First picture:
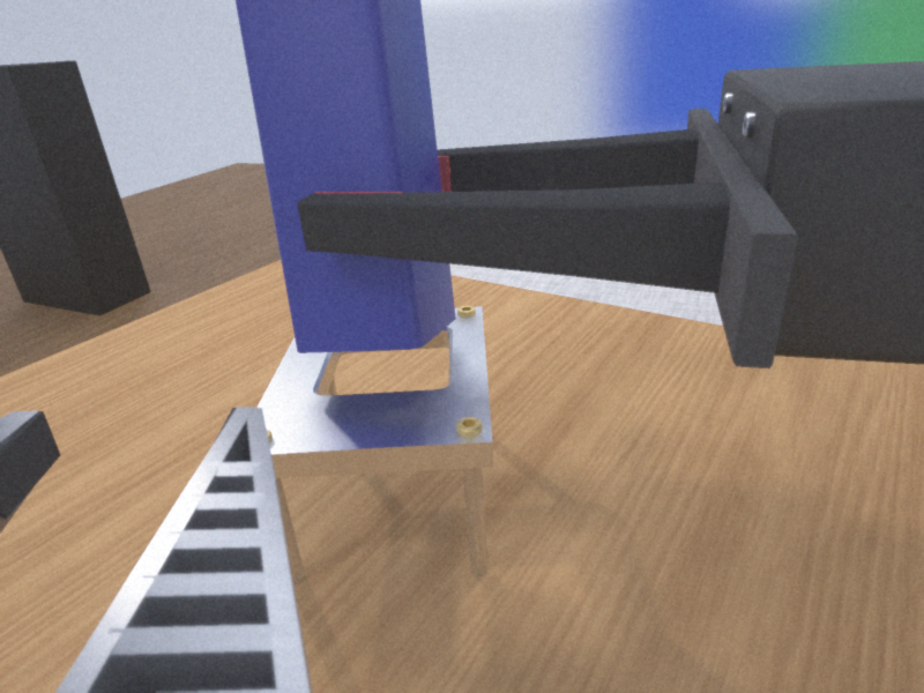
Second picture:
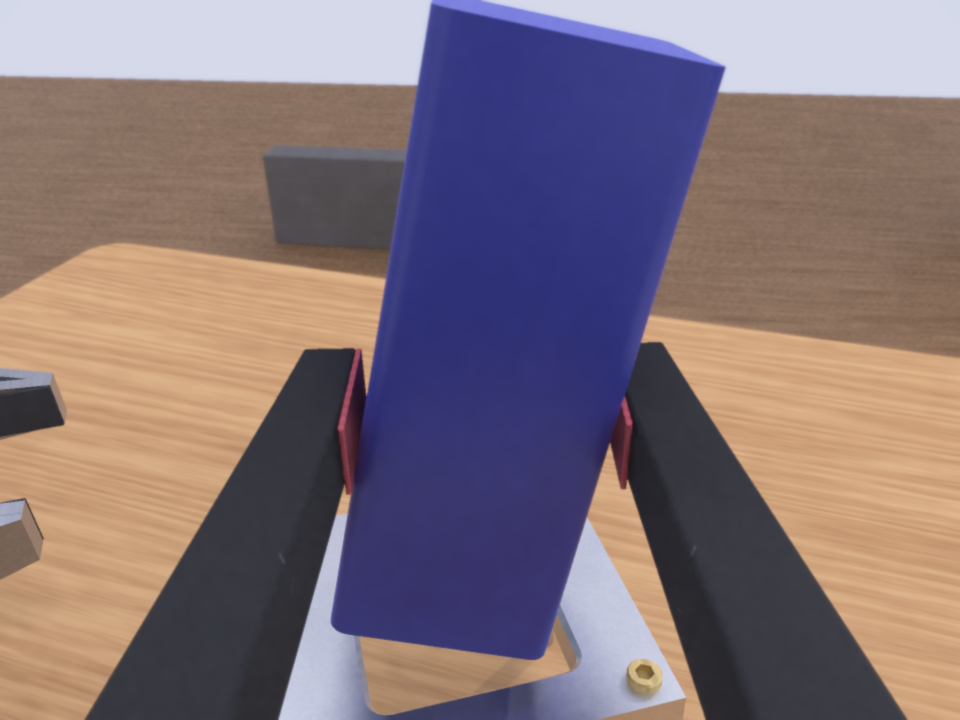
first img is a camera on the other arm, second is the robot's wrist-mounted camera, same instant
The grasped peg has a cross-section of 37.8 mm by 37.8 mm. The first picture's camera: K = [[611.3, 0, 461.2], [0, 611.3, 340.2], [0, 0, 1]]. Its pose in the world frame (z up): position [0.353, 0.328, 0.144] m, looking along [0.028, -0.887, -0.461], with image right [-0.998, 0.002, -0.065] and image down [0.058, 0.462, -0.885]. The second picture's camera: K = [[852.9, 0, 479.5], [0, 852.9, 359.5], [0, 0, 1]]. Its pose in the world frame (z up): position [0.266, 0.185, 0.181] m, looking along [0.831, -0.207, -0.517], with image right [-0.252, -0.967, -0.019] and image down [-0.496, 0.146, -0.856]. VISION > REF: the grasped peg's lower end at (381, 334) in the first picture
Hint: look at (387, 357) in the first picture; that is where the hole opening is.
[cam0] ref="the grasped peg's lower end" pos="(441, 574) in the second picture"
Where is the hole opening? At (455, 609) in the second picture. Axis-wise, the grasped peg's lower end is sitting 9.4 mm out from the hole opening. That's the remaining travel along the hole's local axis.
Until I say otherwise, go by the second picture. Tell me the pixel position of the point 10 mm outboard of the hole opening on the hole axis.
(453, 572)

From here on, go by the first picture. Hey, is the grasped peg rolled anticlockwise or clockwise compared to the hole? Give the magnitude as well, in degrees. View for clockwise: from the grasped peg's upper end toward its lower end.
14° clockwise

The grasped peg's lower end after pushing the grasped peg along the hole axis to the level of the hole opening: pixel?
(385, 361)

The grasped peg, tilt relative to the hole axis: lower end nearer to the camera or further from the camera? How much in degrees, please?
14° nearer

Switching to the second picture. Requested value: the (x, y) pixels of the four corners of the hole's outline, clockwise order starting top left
(345, 560), (520, 526), (581, 665), (372, 714)

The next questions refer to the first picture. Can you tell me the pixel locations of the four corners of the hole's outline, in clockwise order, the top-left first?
(337, 333), (450, 327), (448, 386), (314, 394)

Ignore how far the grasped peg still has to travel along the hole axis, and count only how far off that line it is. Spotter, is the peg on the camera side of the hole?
Yes

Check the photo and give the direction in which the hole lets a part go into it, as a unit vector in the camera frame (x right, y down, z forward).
[0.06, 0.89, 0.46]

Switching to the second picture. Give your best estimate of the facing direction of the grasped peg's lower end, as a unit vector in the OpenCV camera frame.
[-0.20, 0.89, 0.42]

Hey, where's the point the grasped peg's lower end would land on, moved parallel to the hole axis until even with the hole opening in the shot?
(443, 609)

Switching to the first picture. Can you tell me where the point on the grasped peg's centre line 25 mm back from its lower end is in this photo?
(369, 250)

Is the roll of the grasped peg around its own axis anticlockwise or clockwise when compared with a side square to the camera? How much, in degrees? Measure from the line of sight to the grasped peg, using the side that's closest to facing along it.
24° clockwise

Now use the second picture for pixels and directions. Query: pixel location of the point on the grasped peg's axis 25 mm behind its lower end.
(466, 464)

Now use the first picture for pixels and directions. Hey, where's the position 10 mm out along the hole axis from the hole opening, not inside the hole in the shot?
(383, 329)

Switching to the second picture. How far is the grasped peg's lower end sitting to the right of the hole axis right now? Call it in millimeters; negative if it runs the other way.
-2.3

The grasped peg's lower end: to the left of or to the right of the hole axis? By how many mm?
2.3 mm left

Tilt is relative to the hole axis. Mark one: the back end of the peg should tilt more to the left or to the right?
left

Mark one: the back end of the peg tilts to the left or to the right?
right
